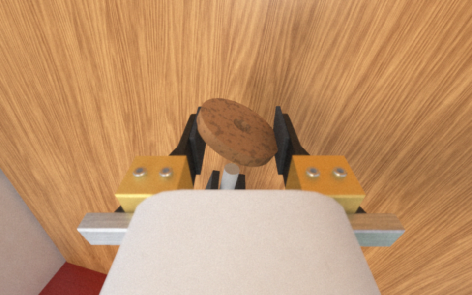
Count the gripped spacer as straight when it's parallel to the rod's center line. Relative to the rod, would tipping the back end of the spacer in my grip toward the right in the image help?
No
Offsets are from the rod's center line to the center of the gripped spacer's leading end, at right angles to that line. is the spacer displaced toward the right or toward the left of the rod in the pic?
toward the left
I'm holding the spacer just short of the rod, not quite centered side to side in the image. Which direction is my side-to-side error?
Leftward.
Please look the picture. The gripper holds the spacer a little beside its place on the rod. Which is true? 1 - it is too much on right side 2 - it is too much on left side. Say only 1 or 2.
2
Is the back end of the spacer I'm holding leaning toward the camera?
No.
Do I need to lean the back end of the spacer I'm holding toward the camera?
Yes.
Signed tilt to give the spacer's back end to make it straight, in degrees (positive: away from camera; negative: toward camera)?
-3°
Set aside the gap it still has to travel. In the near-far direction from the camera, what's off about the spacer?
It's too far from the camera.
